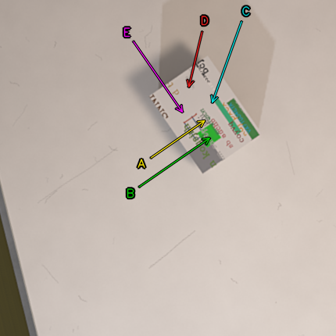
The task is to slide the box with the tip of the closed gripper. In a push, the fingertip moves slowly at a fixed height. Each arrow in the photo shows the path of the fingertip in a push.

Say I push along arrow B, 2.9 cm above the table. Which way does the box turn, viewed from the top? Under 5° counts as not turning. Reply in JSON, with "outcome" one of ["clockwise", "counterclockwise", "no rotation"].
{"outcome": "counterclockwise"}
